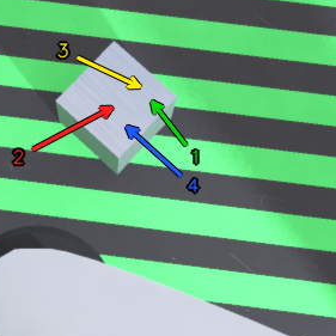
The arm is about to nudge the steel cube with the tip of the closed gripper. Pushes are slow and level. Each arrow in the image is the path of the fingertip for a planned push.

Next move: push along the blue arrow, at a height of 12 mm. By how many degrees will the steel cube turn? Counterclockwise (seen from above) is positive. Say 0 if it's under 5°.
0
